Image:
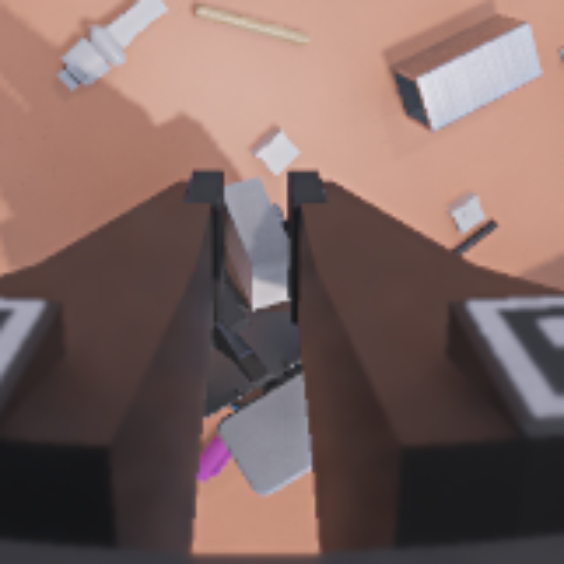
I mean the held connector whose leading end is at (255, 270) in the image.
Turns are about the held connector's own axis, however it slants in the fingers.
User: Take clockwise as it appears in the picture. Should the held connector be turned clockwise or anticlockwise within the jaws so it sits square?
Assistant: clockwise
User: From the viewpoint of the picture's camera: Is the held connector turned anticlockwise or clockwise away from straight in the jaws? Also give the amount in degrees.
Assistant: anticlockwise, 20°
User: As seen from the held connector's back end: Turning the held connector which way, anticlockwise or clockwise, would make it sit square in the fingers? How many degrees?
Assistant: clockwise, 20°
